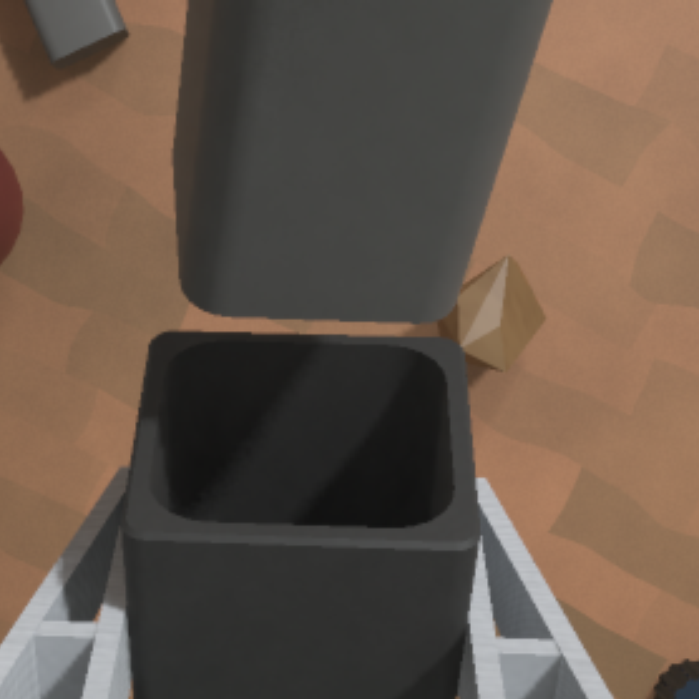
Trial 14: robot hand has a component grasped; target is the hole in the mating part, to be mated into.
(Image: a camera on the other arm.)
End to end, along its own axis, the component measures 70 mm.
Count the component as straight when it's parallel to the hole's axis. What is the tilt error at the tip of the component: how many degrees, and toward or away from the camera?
11° away from the camera
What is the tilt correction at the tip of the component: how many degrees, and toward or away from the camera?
11° toward the camera
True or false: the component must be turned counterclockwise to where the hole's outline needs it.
False
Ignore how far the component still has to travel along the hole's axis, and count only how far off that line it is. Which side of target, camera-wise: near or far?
Far.
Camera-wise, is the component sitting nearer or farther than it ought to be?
farther
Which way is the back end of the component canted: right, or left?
It's canted right.
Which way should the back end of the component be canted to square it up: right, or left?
It should be canted left.
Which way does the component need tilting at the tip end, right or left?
Right
